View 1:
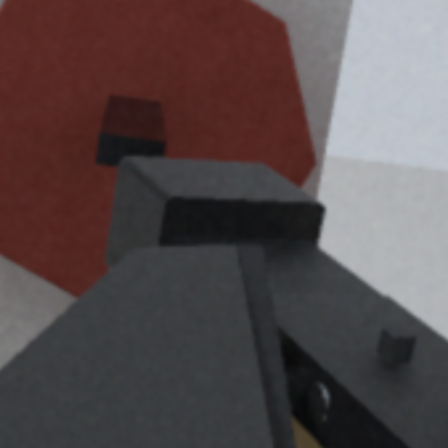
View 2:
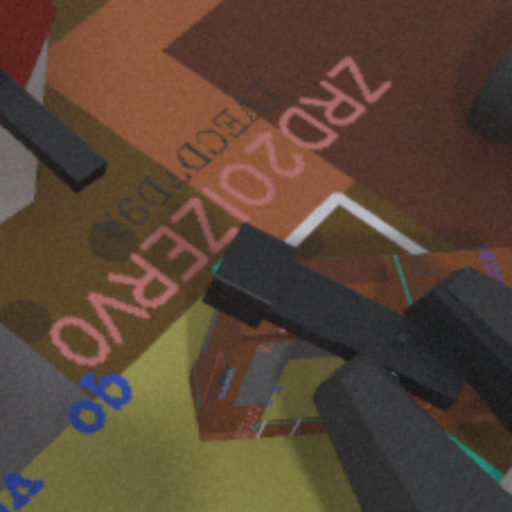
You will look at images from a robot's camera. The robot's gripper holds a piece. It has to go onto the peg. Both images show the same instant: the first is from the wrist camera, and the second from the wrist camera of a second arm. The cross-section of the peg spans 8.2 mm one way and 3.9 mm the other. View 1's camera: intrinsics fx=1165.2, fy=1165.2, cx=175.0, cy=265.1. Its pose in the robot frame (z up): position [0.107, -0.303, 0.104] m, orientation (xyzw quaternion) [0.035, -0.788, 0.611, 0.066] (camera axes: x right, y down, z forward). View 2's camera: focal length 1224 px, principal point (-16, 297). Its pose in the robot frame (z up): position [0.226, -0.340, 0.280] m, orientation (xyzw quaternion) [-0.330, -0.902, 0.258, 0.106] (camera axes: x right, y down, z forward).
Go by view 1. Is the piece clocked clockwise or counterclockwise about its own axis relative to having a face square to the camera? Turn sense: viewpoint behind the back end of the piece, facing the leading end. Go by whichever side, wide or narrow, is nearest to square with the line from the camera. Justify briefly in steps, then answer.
Across its leading end, its midline runs from (177, 267) to (195, 159)
Square to the camera, that would run from (148, 257) to (223, 170)
So it's rolled about 35° counterclockwise
Final answer: Counterclockwise
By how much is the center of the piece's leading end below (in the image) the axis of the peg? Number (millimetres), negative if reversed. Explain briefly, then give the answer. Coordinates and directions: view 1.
Leading end at (186, 214), peg at (130, 153)
Gap along the axis ≈ 31.5 mm
Pushed straight on, it lands at (176, 159)
Its miss has a component of 6.6 px toward the bottom of the picture
Scale that way ≈ 8.31 px/mm
Offset = 6.6 / 8.31 = 0.8 mm
Final answer: 0.8
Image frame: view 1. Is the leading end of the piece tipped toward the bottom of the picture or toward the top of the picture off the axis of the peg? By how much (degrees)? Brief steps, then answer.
Leading end at (186, 214)
30 mm back along its center line: (340, 349)
If it were straight, that would be at (201, 304)
The difference has a component of 54.5 px toward the bottom of the picture
At about 13.68 px/mm, that's 54.5 / 13.68 = 4.0 mm
Its back end leans asin(4.0 / 30) = 8° that way, so its leading end points toward the top of the picture
Final answer: Up, 8°
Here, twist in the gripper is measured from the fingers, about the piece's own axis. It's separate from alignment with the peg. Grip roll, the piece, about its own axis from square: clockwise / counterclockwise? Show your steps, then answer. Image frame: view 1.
Across its leading end, its midline runs from (177, 267) to (195, 159)
Square in the fingers, that would run from (187, 266) to (184, 159)
So it's rolled about 11° clockwise
Final answer: Clockwise
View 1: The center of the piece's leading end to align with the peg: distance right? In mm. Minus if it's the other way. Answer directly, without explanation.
-5.5
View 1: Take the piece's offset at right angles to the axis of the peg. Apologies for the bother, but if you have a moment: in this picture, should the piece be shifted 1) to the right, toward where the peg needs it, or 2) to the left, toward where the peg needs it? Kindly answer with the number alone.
2
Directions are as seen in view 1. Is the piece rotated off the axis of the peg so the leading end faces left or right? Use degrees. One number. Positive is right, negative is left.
-20
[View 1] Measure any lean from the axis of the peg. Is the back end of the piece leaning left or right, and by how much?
Right, 20°
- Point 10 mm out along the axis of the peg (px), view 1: (129, 167)
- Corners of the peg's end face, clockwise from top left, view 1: (99, 132), (167, 142), (162, 173), (94, 164)
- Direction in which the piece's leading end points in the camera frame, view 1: [-0.36, -0.36, 0.86]
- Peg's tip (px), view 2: (91, 177)
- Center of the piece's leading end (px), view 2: (222, 261)
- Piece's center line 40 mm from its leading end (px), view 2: (412, 357)
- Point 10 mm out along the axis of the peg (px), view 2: (125, 208)
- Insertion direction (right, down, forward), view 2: [-0.65, -0.65, 0.40]
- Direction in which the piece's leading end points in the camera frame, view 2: [-0.87, -0.46, 0.17]
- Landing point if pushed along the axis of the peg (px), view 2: (111, 164)
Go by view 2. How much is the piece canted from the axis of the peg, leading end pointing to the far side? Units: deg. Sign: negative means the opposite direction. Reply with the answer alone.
-15
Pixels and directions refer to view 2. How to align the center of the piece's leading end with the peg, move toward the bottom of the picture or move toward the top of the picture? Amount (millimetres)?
Down, 4.7 mm
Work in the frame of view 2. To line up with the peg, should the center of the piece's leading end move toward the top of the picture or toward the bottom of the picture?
Down
